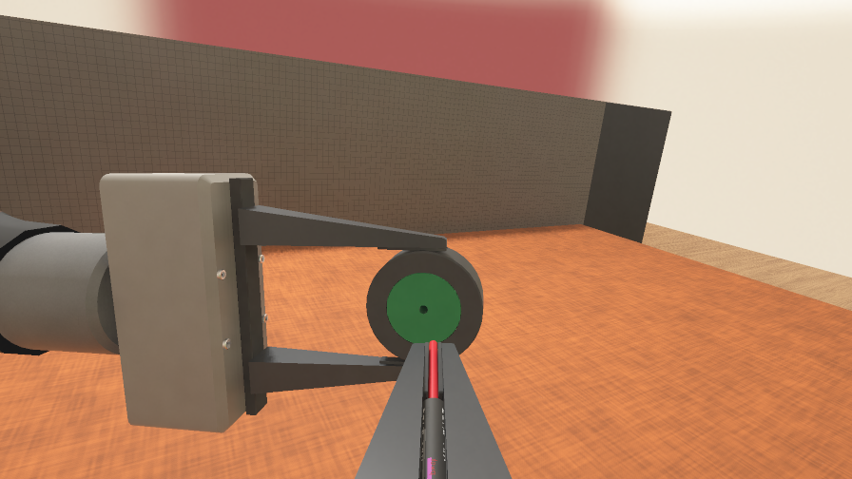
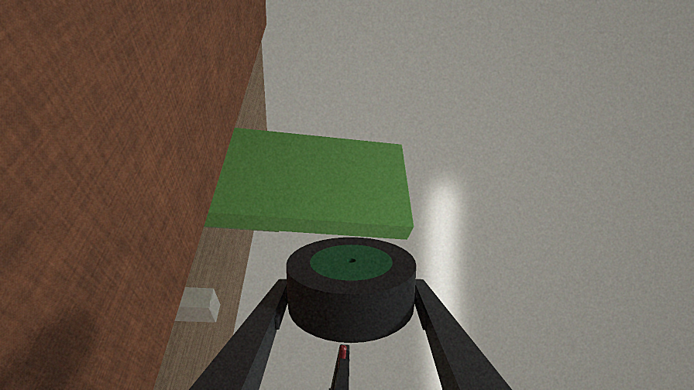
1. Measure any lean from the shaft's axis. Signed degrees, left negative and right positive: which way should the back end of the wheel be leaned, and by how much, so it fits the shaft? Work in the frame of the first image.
-7°

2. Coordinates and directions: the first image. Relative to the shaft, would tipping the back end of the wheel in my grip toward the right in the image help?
No

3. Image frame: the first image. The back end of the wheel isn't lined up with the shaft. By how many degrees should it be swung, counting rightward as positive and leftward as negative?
-7°

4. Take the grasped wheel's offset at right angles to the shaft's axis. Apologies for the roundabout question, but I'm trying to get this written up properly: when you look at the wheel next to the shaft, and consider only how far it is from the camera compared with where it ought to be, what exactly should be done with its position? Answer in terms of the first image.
Move it farther from the camera

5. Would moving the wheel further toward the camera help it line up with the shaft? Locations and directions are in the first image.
No

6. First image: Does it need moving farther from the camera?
Yes.

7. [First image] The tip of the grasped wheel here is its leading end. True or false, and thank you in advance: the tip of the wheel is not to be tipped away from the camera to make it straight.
False

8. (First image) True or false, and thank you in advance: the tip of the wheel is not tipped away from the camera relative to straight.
True

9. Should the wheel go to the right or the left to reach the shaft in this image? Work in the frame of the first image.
The right
